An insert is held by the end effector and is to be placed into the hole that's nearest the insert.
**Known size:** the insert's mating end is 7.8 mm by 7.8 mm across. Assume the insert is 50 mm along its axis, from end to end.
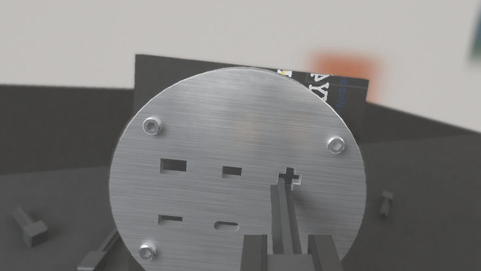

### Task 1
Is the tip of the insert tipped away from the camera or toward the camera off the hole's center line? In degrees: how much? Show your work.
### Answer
Tip at (280, 187)
30 mm back along its center line: (287, 253)
If it were straight, that would be at (287, 246)
The difference has a component of 7.6 px away from the camera
At about 3.29 px/mm, that's 7.6 / 3.29 = 2.3 mm
Its rear end leans asin(2.3 / 30) = 4° that way, so its tip points toward the camera
Answer: toward, 4°
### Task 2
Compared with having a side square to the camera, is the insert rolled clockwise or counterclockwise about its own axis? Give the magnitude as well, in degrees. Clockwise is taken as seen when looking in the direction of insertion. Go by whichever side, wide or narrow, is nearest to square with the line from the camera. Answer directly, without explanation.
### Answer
clockwise, 6°
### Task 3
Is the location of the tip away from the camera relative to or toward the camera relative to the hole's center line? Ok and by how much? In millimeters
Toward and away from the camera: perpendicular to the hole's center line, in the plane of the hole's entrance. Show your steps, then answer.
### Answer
Tip at (280, 187), hole at (289, 178)
Gap along the axis ≈ 3.7 mm
Pushed straight in, it lands at (279, 182)
Its miss has a component of 2.6 px away from the camera
Scale that way ≈ 2.31 px/mm
Offset = 2.6 / 2.31 = 1.1 mm
Answer: away, 1.1 mm
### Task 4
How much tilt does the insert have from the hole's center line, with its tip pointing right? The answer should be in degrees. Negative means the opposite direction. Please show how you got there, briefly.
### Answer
Tip at (280, 187)
30 mm back along its center line: (287, 253)
If it were straight, that would be at (287, 246)
The difference has a component of 1.6 px left
At about 3.68 px/mm, that's 1.6 / 3.68 = 0.4 mm
Its rear end leans asin(0.4 / 30) = 1° that way, so its tip points right
Answer: 1
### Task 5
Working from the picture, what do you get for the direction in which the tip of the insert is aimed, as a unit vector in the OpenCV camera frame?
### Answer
[-0.01, -0.23, 0.97]
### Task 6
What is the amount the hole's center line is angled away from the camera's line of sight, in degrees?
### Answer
28°
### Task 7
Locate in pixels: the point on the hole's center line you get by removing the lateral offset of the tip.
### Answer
(290, 183)
